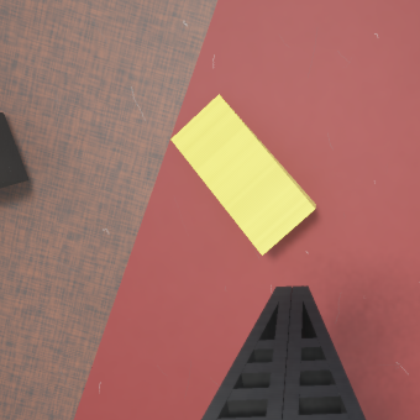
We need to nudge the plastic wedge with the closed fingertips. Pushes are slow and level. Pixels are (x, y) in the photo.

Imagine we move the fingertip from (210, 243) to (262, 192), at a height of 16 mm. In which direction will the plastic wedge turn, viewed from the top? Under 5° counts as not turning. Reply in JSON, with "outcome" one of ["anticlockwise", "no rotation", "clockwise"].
{"outcome": "anticlockwise"}
